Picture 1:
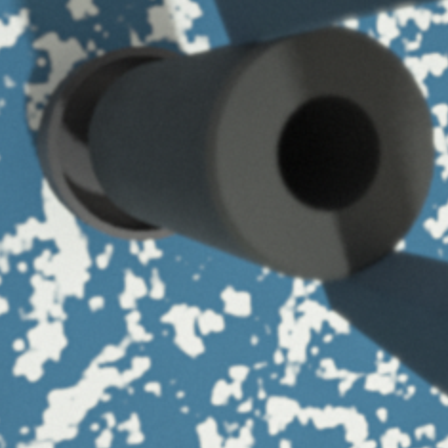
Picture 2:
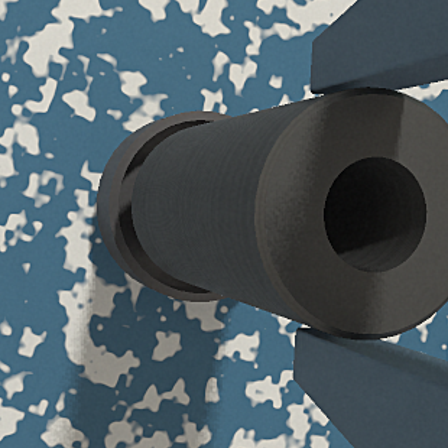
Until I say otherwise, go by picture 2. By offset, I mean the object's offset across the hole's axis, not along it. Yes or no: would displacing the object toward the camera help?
No
